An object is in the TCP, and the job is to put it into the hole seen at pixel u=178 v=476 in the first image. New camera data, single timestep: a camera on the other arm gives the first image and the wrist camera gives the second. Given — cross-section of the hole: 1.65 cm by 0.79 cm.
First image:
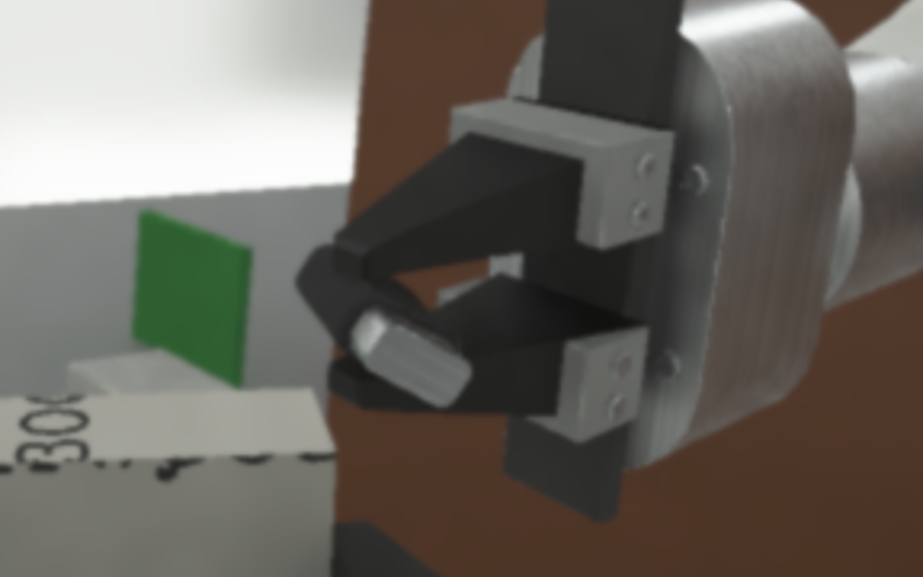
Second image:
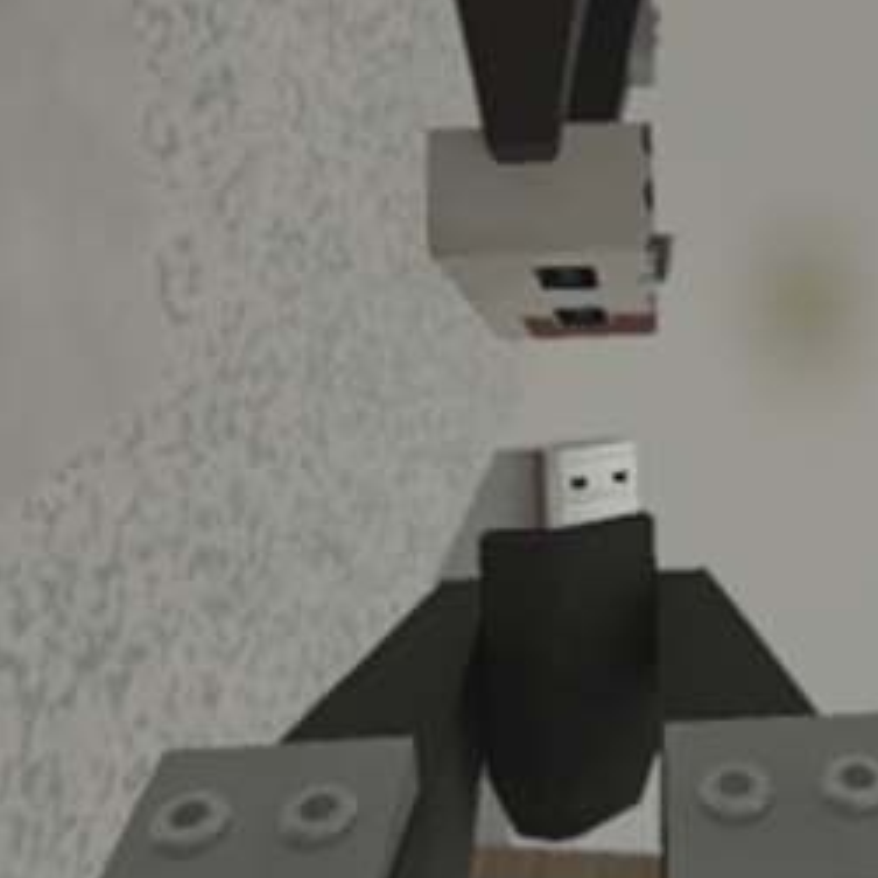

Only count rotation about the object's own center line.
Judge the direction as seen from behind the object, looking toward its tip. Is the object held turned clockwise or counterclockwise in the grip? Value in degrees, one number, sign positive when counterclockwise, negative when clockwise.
32
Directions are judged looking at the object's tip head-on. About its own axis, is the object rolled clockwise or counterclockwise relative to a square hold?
clockwise
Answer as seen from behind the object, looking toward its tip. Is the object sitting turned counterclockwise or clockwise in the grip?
counterclockwise
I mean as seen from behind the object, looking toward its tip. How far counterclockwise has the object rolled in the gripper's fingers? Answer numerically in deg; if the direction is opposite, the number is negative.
32
